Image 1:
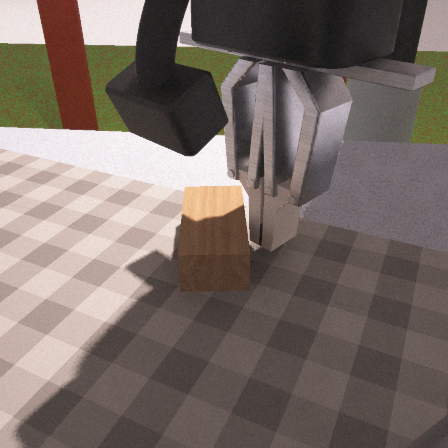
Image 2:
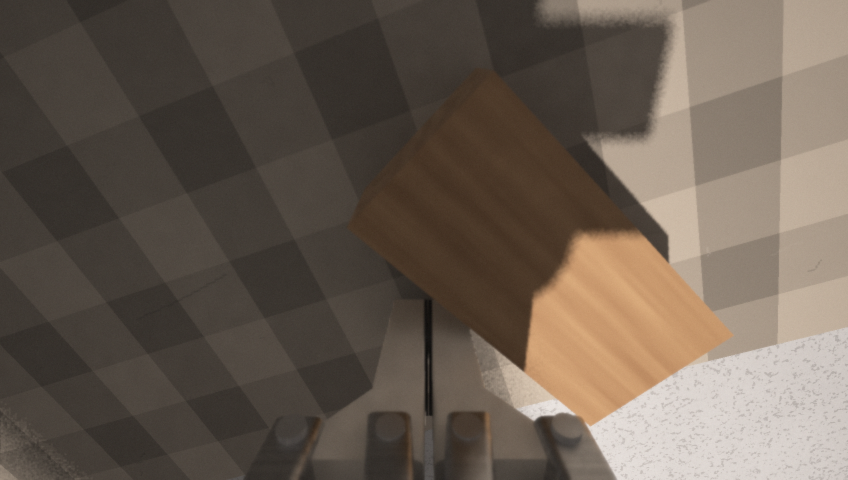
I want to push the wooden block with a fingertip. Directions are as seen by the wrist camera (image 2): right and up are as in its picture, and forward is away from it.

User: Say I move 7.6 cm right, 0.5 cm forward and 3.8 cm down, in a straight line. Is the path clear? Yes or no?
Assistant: No
